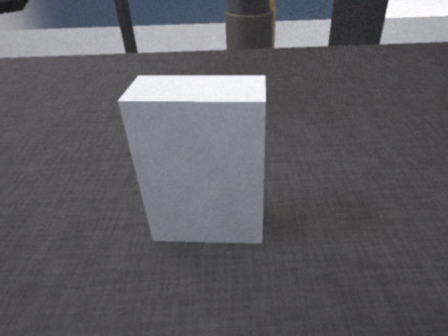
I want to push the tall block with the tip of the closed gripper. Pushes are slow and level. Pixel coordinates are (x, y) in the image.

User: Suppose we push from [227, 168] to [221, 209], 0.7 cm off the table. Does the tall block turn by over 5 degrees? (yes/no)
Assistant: yes
